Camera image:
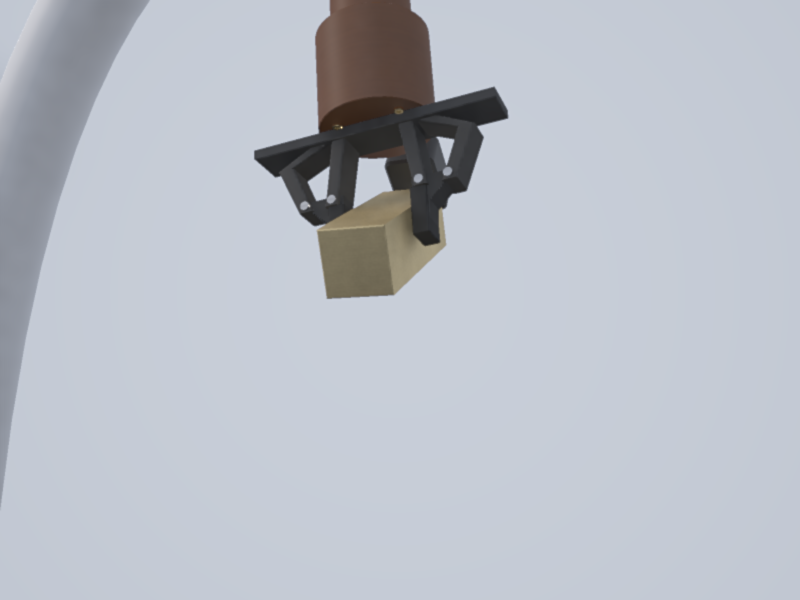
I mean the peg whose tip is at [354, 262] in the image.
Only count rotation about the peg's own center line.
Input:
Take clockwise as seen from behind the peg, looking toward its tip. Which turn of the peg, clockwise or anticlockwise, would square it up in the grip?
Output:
clockwise
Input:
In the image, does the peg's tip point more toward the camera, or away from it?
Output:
toward
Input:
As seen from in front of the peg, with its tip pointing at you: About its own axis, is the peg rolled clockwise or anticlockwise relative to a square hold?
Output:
clockwise
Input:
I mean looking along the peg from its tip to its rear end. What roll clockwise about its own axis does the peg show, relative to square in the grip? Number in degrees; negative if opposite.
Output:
8.0
